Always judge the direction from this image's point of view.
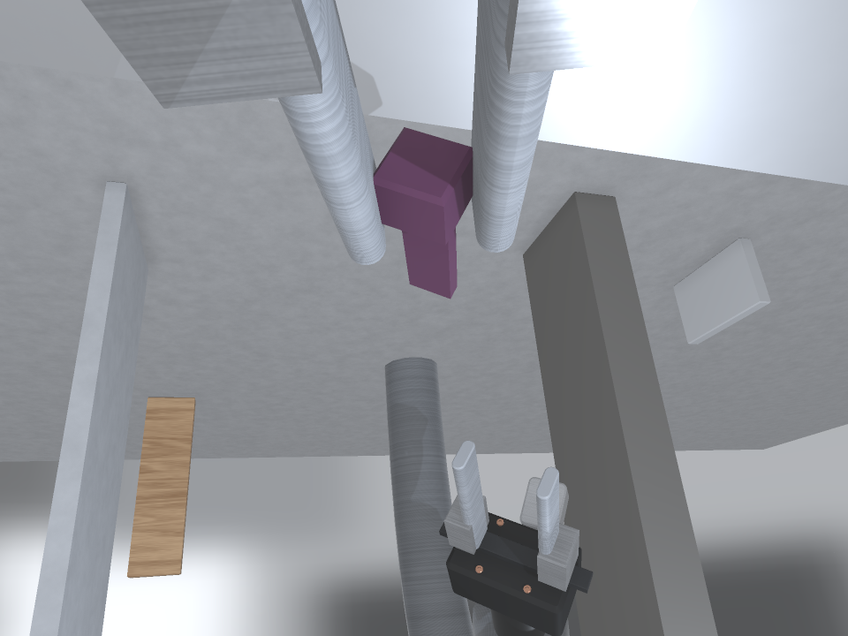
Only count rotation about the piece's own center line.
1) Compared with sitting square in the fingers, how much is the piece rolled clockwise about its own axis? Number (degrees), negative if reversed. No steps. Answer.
29
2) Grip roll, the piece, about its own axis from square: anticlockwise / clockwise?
Clockwise
